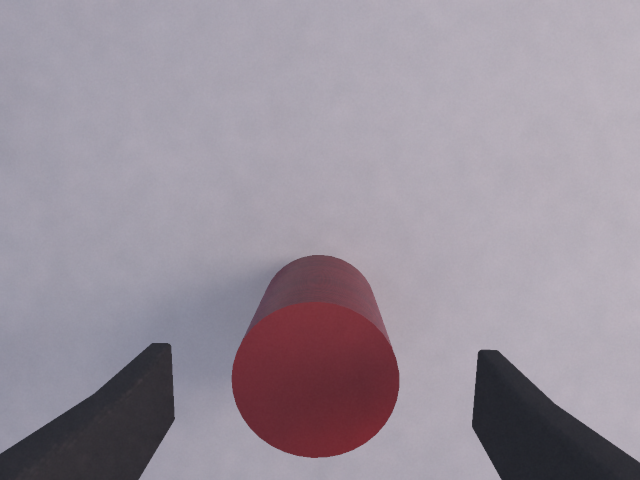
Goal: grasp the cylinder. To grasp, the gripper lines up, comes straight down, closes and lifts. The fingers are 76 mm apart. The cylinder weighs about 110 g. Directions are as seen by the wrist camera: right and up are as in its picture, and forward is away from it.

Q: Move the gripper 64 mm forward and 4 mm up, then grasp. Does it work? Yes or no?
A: Yes

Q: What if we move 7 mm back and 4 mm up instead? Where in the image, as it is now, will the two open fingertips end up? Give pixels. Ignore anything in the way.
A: [163, 376] and [485, 383]

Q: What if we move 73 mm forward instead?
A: [231, 326] and [412, 330]

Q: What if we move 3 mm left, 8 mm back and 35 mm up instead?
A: [148, 246] and [472, 252]

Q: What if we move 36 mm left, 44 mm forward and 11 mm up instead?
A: [111, 310] and [327, 314]
